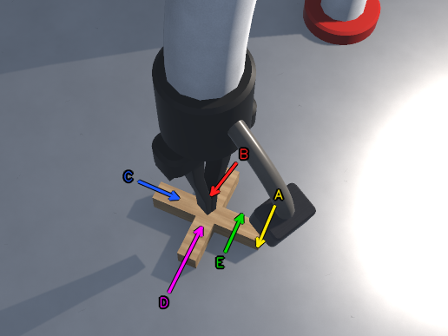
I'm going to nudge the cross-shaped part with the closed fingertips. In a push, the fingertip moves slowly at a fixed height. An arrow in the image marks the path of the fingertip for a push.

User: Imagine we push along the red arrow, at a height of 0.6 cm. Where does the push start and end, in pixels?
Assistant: From (236, 163) to (211, 194)

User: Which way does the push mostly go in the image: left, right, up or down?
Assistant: down

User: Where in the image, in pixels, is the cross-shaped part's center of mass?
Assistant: (209, 215)

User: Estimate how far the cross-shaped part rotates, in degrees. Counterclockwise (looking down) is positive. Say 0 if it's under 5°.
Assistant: 7
